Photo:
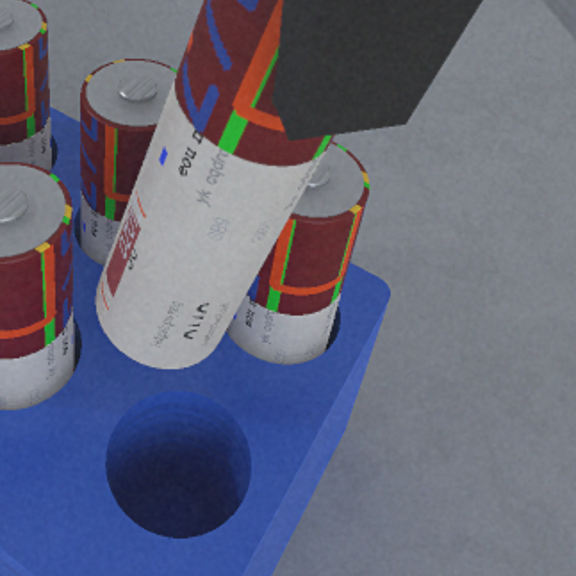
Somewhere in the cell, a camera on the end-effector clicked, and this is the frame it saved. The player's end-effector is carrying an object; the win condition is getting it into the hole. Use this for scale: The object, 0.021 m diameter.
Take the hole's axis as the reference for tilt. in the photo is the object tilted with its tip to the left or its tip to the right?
left
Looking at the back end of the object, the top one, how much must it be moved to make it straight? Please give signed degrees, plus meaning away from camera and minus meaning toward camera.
+2°
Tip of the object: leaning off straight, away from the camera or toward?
Away
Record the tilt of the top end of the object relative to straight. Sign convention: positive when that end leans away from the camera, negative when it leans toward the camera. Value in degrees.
-2°
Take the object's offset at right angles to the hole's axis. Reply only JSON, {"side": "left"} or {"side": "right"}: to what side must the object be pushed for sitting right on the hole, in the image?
{"side": "right"}
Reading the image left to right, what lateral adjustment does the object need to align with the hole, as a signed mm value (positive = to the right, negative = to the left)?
+5.5 mm
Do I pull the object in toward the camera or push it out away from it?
Pull it in toward the camera, 10.4 mm.
